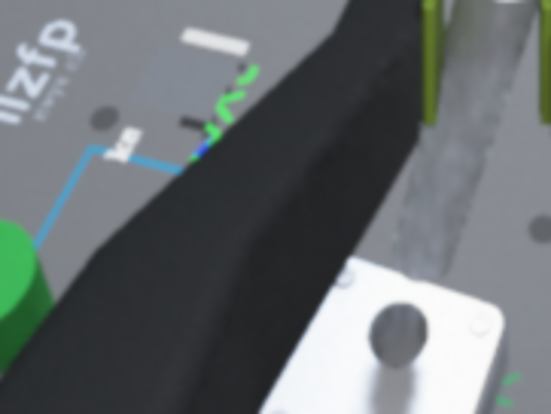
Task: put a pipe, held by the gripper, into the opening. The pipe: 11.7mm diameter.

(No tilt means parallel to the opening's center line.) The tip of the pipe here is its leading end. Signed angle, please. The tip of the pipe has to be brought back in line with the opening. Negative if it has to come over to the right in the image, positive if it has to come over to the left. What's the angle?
-10°
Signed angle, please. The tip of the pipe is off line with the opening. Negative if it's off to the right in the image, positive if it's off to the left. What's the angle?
10°
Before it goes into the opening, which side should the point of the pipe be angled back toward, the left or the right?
It should be angled back toward the right.
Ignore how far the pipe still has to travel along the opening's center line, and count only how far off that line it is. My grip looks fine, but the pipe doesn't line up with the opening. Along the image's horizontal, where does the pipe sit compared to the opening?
To the right of it.
